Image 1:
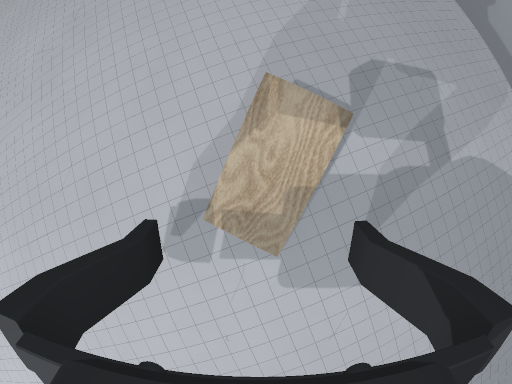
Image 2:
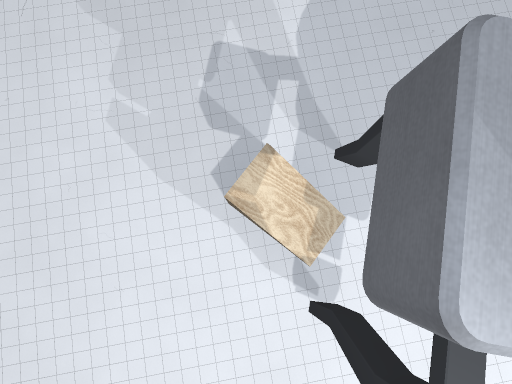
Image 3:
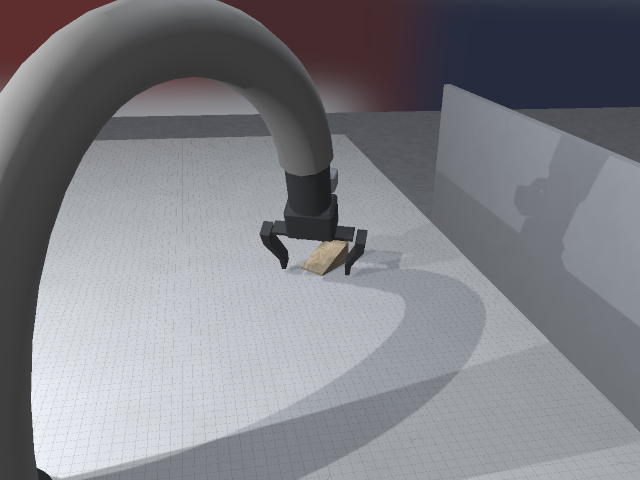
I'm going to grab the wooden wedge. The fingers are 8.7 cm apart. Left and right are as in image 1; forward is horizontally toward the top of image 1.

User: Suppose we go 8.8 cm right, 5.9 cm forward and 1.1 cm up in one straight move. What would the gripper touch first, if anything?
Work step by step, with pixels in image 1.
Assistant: Path of the gripper's tip: [255, 243] to [430, 117]
Height above the table: 1.1 cm to 2.2 cm
After 5.4 cm, a finger hits the wooden wedge at [257, 195].
Answer: The wooden wedge
